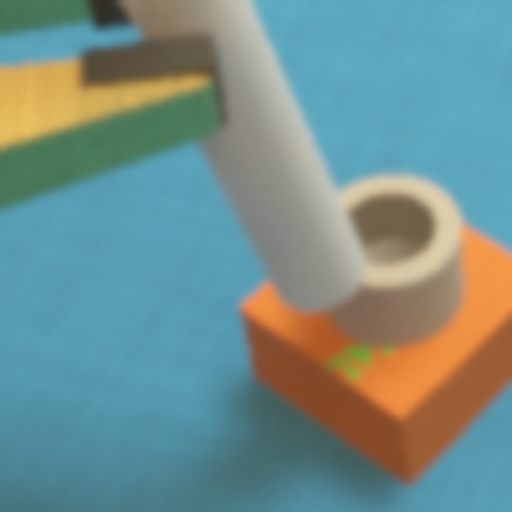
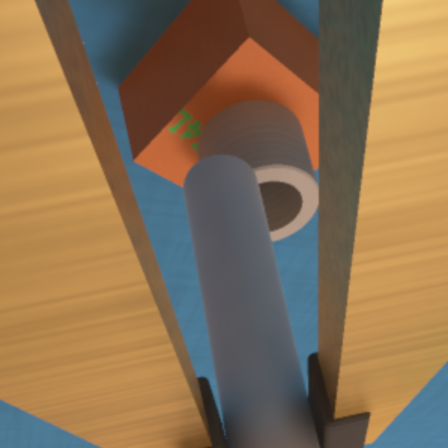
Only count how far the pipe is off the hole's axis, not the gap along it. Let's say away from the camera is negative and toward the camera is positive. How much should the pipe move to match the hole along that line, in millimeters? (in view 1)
-9.1 mm
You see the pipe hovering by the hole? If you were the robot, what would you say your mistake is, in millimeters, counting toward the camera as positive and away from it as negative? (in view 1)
+9.1 mm
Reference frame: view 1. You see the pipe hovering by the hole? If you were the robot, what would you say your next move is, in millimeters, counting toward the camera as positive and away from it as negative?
-9.1 mm
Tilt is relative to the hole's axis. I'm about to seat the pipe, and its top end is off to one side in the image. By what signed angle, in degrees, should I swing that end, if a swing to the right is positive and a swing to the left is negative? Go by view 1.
11°
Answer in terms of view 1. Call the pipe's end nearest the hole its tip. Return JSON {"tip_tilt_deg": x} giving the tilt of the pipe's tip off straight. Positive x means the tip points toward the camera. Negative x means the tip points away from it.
{"tip_tilt_deg": -2}
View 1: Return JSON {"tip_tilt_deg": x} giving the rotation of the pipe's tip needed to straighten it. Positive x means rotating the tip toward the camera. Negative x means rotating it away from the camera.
{"tip_tilt_deg": 2}
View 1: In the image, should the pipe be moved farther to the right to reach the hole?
Yes
